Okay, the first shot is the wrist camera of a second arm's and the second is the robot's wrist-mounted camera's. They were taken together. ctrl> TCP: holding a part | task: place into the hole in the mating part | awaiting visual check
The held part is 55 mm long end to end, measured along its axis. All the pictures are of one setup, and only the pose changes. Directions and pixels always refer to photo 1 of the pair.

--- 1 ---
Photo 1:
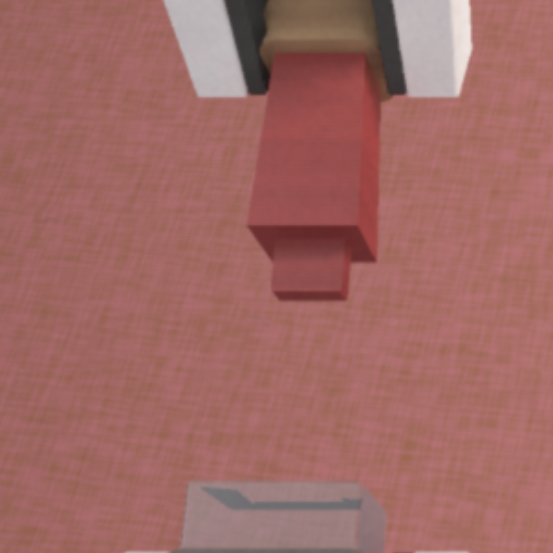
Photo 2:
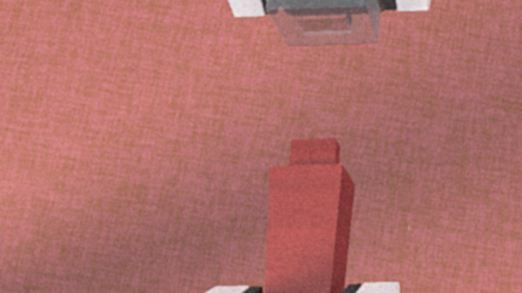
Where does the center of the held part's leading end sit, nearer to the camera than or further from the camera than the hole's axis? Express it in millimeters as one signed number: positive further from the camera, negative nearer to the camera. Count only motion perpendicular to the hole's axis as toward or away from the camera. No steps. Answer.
0.0
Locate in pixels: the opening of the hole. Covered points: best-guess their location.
(291, 495)

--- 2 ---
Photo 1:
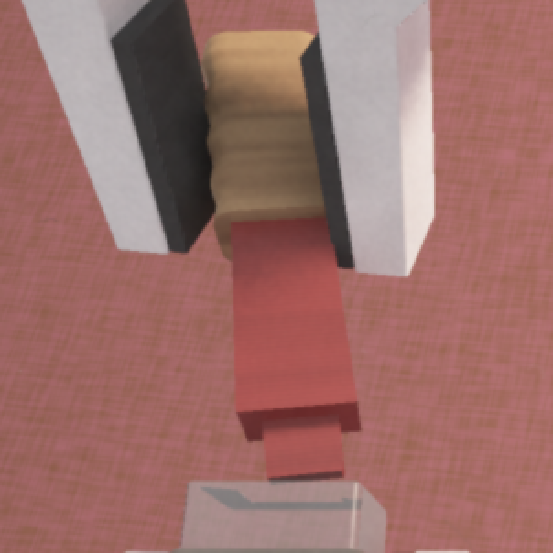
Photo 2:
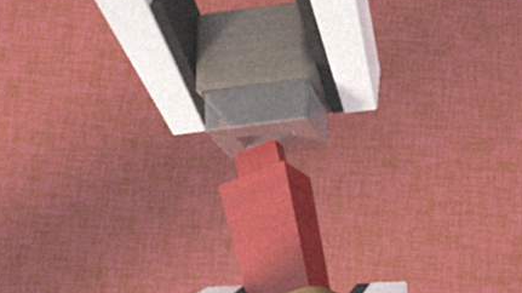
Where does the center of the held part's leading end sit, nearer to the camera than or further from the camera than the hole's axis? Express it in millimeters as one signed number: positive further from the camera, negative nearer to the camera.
-1.2
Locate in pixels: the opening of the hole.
(291, 495)

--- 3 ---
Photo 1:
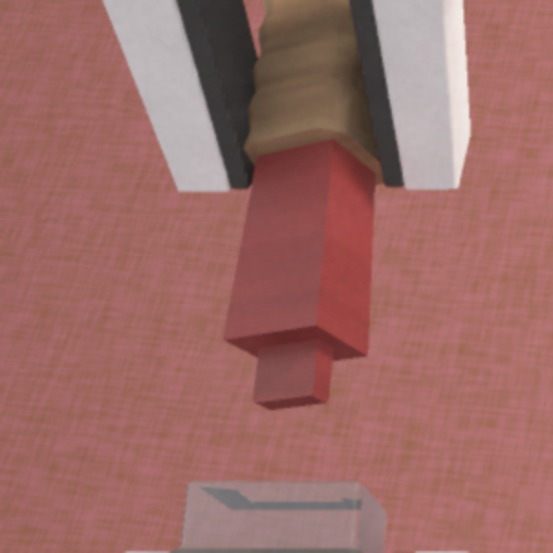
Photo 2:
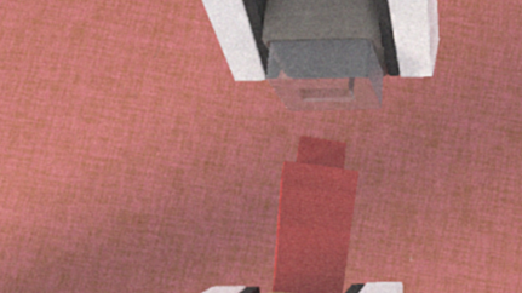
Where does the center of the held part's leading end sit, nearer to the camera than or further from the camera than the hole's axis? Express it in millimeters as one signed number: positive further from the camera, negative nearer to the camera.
-1.2
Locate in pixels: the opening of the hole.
(291, 495)

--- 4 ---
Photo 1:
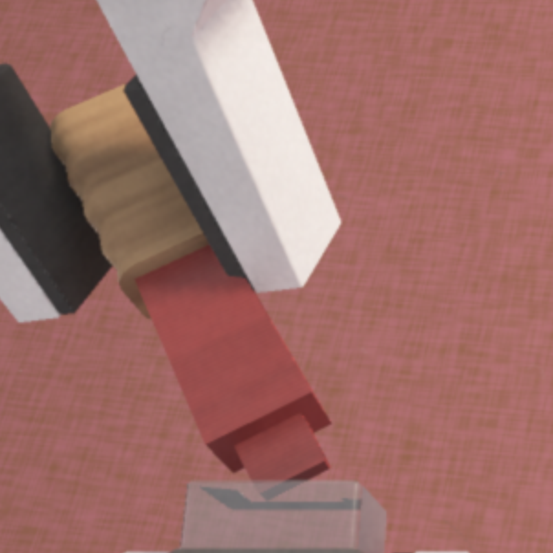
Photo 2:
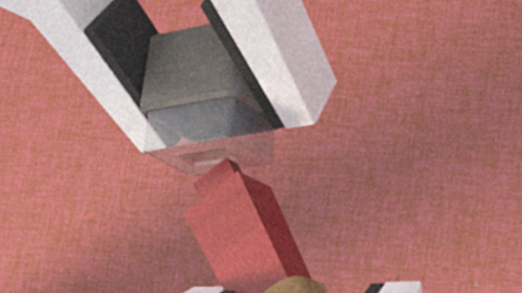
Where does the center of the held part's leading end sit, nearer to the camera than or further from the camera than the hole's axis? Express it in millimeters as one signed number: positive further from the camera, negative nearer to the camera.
1.8
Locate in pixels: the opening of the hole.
(291, 495)
